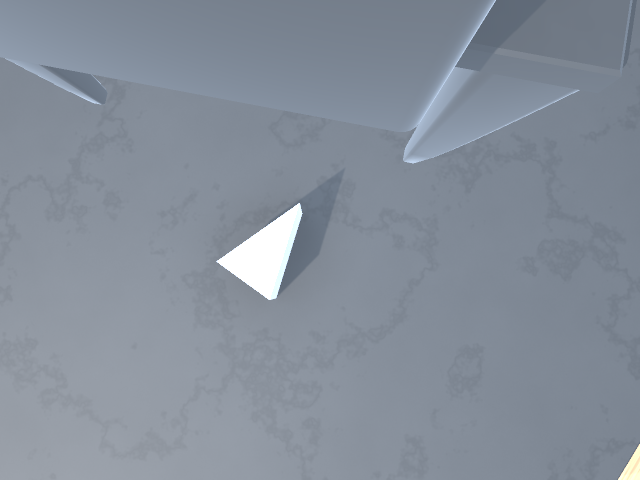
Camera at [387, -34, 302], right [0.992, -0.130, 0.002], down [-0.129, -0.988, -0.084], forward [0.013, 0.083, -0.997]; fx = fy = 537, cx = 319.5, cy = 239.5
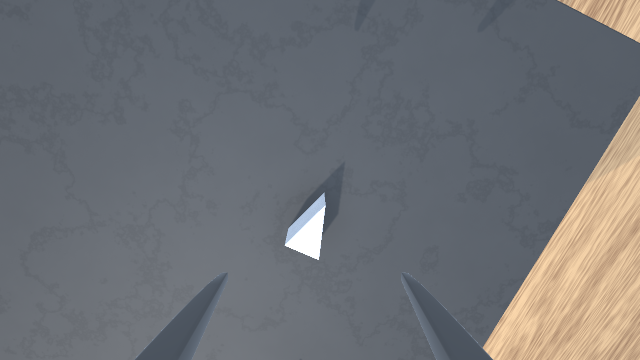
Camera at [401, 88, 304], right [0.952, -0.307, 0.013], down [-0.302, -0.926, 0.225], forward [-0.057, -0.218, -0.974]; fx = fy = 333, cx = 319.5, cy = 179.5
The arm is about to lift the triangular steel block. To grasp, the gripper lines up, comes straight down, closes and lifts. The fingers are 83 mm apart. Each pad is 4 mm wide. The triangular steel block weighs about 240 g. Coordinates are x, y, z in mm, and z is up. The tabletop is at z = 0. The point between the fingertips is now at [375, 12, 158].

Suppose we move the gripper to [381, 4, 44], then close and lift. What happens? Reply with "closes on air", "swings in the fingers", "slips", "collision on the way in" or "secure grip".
closes on air
